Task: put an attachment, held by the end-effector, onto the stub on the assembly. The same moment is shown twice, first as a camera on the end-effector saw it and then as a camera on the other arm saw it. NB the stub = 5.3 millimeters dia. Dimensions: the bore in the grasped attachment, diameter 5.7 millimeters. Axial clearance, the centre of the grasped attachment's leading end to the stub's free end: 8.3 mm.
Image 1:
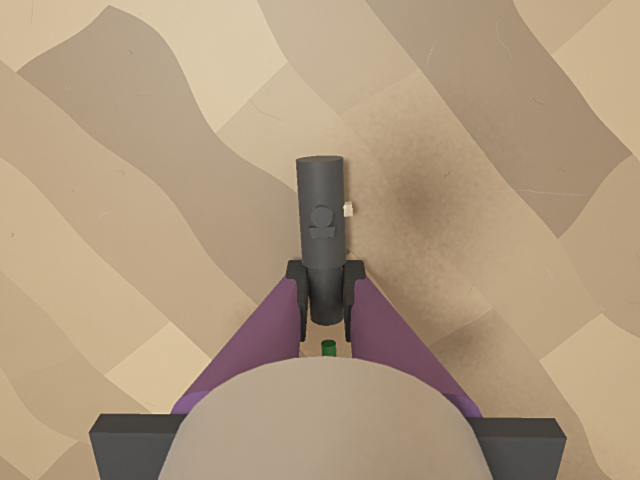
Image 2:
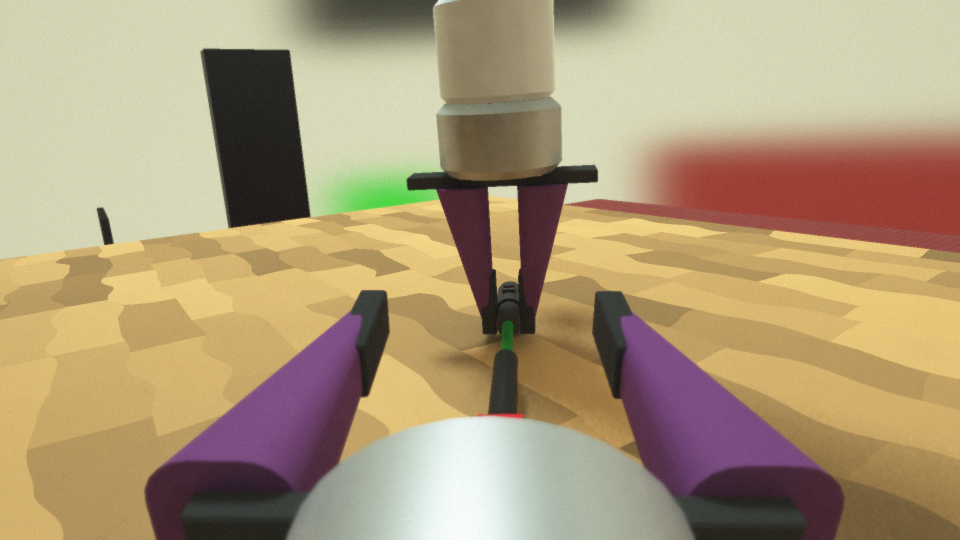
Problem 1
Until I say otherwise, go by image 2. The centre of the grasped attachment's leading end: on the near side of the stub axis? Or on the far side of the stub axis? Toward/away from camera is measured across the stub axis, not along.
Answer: far side

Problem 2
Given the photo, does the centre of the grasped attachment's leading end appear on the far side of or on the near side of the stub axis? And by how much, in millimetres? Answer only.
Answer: 2.8 mm to the far side

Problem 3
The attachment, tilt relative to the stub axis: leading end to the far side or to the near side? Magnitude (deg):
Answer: 0°
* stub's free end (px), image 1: (328, 343)
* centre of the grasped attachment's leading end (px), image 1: (327, 318)
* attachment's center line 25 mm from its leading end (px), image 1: (323, 251)
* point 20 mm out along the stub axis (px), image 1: (326, 291)
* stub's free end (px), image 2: (508, 325)
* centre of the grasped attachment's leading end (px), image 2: (508, 325)
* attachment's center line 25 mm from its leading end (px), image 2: (509, 309)
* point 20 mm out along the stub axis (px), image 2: (508, 312)
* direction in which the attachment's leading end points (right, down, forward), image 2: [-0.07, 0.24, -0.97]
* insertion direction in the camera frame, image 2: [-0.07, 0.24, -0.97]
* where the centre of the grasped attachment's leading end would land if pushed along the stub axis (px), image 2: (508, 331)
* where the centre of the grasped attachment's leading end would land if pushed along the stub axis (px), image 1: (328, 339)
